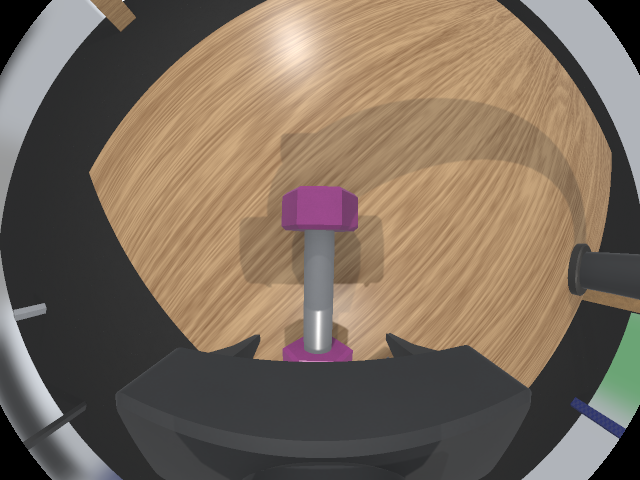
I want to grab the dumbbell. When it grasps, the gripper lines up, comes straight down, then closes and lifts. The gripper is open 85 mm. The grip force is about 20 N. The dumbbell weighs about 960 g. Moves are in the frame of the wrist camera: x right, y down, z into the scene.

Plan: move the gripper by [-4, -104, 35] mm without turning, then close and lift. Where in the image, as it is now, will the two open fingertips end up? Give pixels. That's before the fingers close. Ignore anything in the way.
[264, 192] and [370, 191]

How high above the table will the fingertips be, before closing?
32 mm

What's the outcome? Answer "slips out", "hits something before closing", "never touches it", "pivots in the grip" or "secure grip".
slips out

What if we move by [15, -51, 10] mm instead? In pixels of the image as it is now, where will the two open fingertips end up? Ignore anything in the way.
[281, 261] and [405, 259]

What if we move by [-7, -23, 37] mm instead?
[261, 293] and [366, 292]

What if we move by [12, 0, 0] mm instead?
[278, 338] and [402, 334]

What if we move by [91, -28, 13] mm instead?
[390, 293] and [482, 284]
